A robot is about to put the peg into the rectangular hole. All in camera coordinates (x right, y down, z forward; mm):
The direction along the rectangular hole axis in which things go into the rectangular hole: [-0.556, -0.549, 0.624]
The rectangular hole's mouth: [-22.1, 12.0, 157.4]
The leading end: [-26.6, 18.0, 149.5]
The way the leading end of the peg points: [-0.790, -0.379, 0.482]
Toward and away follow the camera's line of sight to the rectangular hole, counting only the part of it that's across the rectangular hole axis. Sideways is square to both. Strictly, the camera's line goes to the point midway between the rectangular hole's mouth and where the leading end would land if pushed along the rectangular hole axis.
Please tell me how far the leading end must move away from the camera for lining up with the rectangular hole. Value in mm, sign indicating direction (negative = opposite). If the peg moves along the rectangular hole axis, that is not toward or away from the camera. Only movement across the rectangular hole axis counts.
4
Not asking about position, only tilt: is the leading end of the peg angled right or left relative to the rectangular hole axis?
left
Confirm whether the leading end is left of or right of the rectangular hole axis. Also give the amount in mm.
left, 8 mm
